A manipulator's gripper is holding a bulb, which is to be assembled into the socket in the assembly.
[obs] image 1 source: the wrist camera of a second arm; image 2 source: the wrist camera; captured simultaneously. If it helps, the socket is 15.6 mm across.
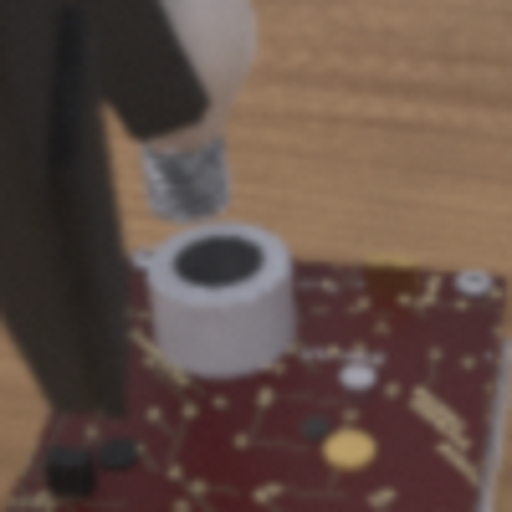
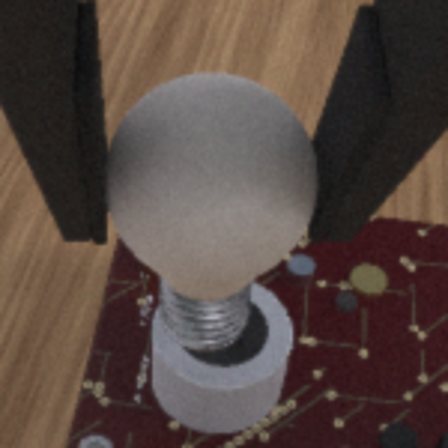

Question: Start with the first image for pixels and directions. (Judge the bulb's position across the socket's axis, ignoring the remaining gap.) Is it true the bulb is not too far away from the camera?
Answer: No
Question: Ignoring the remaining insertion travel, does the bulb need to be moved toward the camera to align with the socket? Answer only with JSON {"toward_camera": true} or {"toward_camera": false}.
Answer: {"toward_camera": true}
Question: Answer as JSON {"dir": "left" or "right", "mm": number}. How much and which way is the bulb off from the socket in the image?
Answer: {"dir": "left", "mm": 3.7}
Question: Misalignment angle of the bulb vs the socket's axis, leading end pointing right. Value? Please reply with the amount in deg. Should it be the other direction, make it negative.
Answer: 2
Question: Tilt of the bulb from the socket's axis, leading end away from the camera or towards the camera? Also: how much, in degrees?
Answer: 1° towards
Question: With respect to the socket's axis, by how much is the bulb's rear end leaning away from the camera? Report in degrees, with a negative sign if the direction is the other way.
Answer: 1
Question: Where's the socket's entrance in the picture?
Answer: x=218, y=261
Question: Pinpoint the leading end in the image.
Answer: x=190, y=203
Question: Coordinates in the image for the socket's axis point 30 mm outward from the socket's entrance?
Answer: x=203, y=102
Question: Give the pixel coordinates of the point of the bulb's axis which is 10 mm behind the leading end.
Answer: x=183, y=151
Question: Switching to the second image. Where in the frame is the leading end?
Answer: x=204, y=316
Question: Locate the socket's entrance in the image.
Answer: x=222, y=328
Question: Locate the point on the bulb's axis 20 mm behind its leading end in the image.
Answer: x=208, y=233
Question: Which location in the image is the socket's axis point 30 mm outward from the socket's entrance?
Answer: x=236, y=203
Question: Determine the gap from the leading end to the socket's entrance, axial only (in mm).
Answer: 9.0
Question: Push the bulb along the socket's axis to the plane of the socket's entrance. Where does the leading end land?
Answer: x=201, y=349
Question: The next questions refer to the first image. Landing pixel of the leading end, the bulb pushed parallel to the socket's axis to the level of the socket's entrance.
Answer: x=195, y=249
